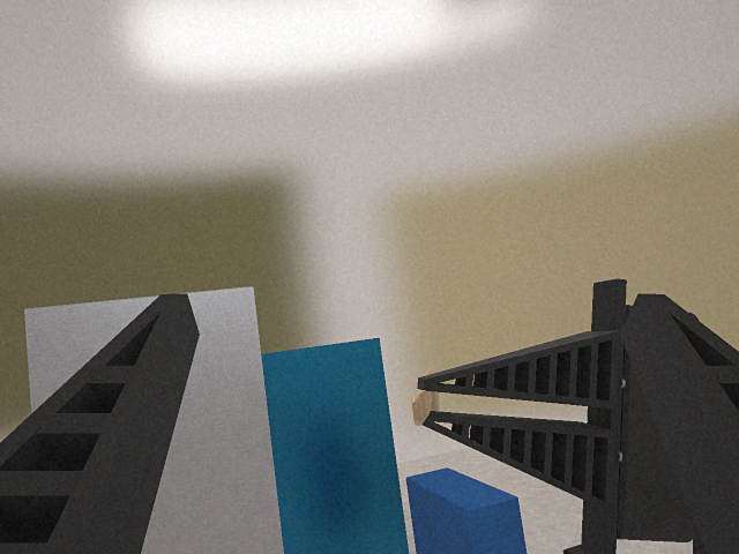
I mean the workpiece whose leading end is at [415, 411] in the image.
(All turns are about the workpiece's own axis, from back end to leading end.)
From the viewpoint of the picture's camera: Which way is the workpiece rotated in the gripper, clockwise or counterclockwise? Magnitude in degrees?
counterclockwise, 13°
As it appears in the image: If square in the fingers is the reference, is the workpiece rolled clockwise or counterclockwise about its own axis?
counterclockwise
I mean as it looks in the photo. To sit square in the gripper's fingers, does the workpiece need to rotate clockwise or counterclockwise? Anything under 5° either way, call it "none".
clockwise
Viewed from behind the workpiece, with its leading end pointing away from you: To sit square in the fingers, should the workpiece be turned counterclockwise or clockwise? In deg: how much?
counterclockwise, 13°
